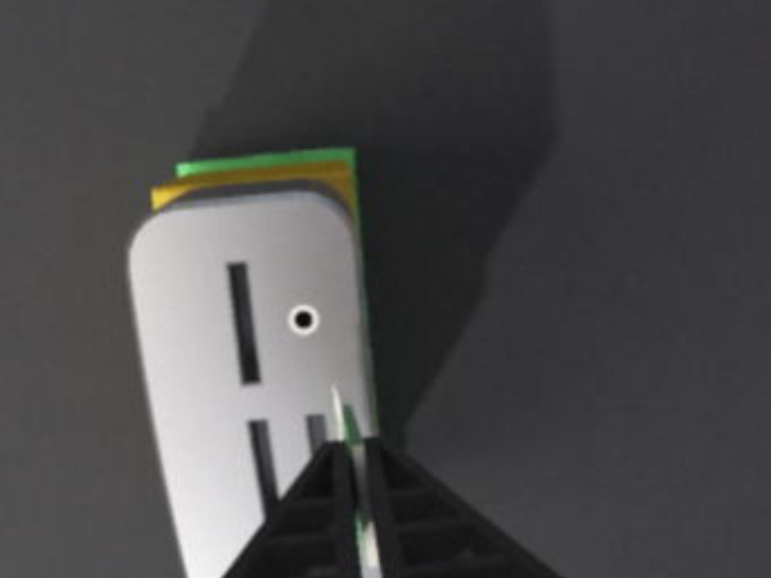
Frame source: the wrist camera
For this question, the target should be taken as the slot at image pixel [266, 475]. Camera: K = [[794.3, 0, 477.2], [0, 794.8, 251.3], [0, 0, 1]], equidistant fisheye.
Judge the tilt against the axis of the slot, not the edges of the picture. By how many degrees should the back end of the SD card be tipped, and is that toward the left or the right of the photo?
4°, toward the left.

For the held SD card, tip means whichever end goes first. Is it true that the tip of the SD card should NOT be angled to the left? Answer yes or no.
yes

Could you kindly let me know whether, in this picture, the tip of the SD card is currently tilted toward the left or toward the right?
The tip is tilted toward the left.

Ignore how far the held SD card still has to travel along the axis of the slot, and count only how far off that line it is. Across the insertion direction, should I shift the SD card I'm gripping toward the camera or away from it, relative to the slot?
I should shift it away from the camera.

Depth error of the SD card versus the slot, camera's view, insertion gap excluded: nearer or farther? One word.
nearer

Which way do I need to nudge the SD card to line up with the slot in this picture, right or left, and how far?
Left, 16 mm

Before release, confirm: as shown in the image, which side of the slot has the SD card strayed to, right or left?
Right
